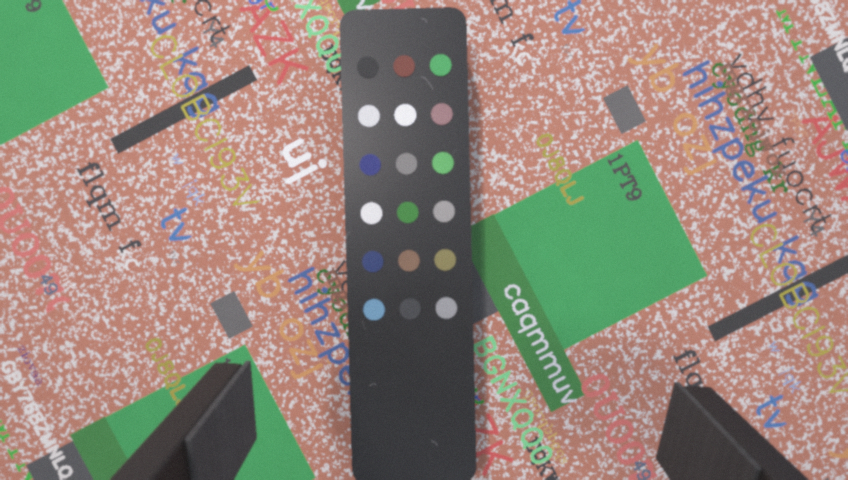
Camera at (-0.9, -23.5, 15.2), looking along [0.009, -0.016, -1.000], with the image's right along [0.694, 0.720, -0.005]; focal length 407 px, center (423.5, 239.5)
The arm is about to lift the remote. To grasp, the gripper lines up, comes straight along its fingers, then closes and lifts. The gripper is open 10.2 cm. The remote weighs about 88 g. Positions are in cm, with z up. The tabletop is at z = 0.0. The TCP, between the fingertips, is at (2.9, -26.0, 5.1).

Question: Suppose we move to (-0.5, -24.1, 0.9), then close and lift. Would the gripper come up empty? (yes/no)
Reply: no
